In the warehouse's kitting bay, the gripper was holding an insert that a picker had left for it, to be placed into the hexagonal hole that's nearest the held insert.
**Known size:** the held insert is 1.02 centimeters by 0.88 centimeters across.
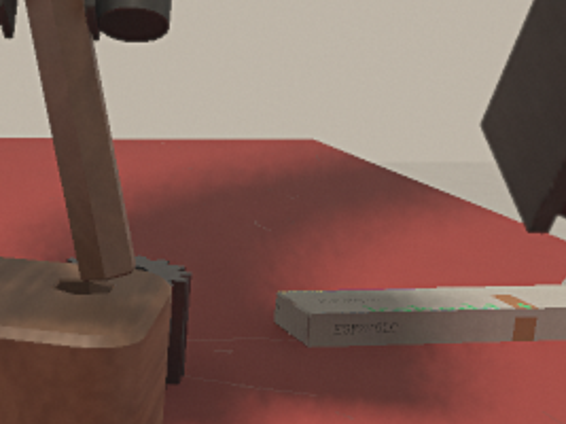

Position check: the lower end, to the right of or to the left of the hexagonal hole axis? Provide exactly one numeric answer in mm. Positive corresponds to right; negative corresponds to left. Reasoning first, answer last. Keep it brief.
Lower end at (109, 274), hexagonal hole at (82, 286)
Gap along the axis ≈ 3.5 mm
Pushed straight in, it lands at (107, 295)
Its miss has a component of 25.6 px right
Scale that way ≈ 5.98 px/mm
Offset = 25.6 / 5.98 = 4.3 mm
=> +4.3
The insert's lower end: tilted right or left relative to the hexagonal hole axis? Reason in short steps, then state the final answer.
Lower end at (109, 274)
30 mm back along its center line: (73, 95)
If it were straight, that would be at (119, 91)
The difference has a component of 45.4 px left
At about 6.31 px/mm, that's 45.4 / 6.31 = 7.2 mm
Its rear end leans asin(7.2 / 30) = 14° that way, so its lower end points right
=> Right
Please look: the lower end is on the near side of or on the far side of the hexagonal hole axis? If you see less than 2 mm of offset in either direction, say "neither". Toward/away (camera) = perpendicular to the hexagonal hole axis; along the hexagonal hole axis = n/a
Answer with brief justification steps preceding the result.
Lower end at (109, 274), hexagonal hole at (82, 286)
Gap along the axis ≈ 3.5 mm
Pushed straight in, it lands at (107, 295)
Its miss has a component of 7.6 px to the near side
Scale that way ≈ 1.54 px/mm
Offset = 7.6 / 1.54 = 4.9 mm
=> Near side
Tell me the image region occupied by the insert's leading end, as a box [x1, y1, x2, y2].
[84, 267, 133, 281]
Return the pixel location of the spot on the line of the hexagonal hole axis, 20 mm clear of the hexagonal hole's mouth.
(88, 170)
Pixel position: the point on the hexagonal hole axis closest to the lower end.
(83, 266)
